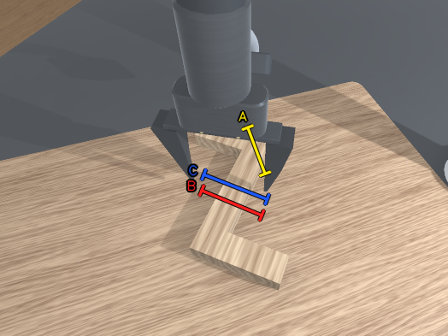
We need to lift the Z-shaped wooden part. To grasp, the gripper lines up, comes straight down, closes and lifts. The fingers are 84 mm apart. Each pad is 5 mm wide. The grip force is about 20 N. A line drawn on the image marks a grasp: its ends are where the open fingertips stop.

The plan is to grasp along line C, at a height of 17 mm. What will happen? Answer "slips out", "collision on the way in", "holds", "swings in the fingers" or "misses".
holds
